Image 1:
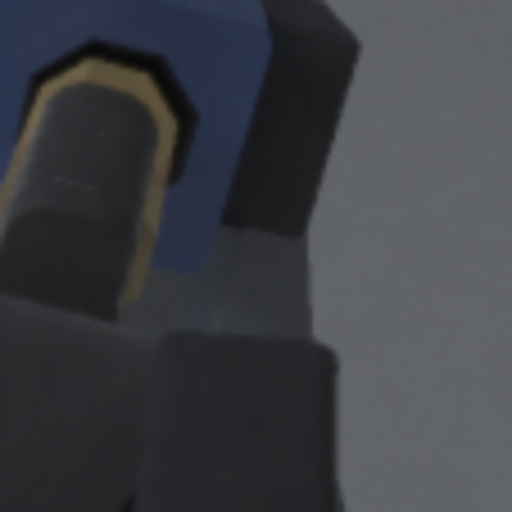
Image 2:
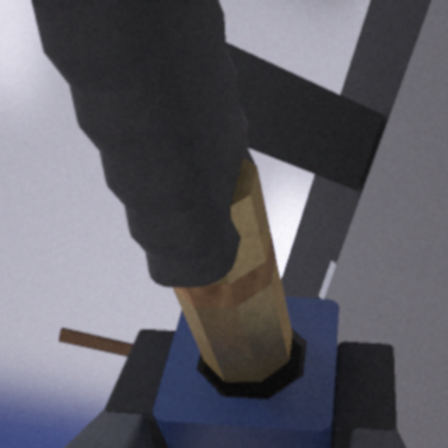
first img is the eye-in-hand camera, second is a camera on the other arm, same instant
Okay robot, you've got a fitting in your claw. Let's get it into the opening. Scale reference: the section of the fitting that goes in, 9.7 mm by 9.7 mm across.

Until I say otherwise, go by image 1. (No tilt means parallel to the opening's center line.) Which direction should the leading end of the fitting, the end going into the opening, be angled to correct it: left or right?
left
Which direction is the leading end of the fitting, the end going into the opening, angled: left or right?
right
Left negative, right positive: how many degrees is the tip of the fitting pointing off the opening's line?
6°
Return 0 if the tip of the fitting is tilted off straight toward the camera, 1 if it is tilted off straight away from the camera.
1
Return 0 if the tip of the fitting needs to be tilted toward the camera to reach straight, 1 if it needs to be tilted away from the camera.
0
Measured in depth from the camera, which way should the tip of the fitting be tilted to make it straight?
Toward the camera
